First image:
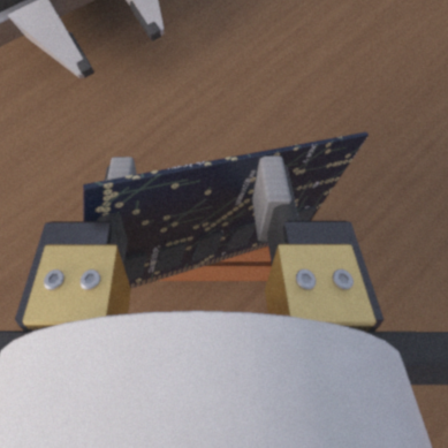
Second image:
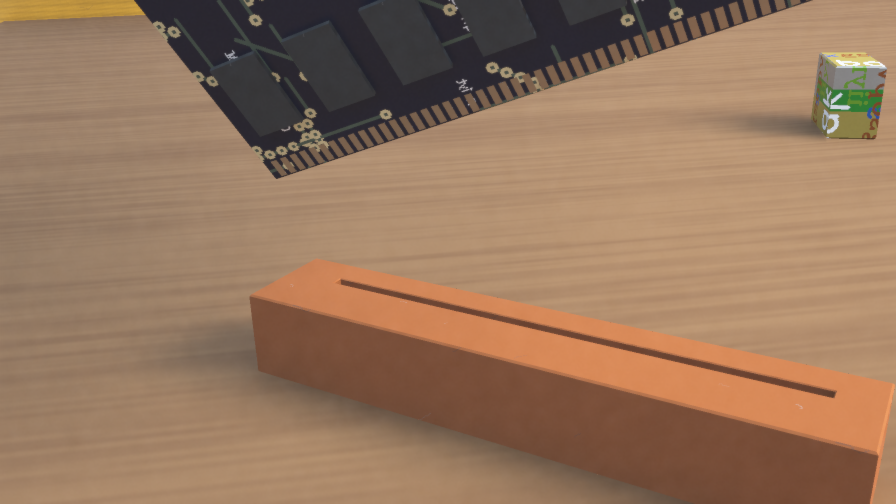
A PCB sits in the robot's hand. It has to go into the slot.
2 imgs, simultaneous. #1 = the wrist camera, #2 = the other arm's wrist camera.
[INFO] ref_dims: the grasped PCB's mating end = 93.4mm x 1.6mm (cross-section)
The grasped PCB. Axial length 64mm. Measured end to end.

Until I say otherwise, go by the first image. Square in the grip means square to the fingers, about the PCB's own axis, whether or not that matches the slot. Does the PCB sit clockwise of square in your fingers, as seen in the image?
No
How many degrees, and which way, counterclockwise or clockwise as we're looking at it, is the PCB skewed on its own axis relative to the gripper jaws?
22 degrees counterclockwise
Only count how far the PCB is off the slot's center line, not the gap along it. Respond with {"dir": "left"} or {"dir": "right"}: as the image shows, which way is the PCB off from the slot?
{"dir": "right"}
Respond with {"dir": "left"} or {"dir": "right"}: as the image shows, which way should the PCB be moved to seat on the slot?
{"dir": "left"}
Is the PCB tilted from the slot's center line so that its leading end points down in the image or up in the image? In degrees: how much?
Down, 30 degrees
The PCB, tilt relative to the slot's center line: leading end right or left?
Left
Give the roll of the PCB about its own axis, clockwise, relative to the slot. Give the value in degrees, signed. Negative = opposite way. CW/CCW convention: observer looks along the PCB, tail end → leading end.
-19
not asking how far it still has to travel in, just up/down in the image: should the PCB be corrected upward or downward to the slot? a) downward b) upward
a
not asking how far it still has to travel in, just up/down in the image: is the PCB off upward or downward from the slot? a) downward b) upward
b
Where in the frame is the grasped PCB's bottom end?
[204, 264]
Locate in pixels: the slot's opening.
[190, 263]
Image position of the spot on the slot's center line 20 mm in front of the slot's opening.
[190, 266]
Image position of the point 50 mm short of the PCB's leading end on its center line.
[237, 184]
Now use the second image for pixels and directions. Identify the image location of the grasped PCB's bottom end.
[515, 97]
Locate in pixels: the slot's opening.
[550, 329]
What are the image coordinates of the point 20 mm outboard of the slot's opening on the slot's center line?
[552, 223]
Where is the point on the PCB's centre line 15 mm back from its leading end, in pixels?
[476, 21]
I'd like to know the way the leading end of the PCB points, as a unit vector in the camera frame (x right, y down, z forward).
[0.44, 0.65, 0.62]
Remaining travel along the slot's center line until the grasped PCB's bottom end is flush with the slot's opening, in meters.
0.0413 m
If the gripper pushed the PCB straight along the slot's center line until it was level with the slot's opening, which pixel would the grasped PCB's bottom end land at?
[515, 326]
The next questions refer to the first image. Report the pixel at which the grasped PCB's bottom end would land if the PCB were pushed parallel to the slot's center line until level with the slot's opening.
[202, 259]
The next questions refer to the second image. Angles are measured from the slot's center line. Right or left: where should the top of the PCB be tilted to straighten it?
right
